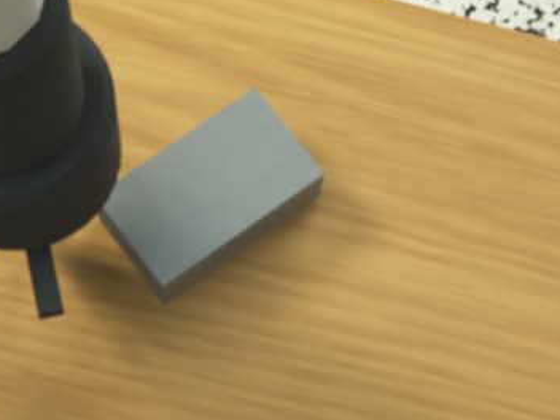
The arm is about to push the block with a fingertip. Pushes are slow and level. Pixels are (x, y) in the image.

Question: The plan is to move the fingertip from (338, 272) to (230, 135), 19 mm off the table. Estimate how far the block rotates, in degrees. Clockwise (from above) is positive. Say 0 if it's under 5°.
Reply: -45
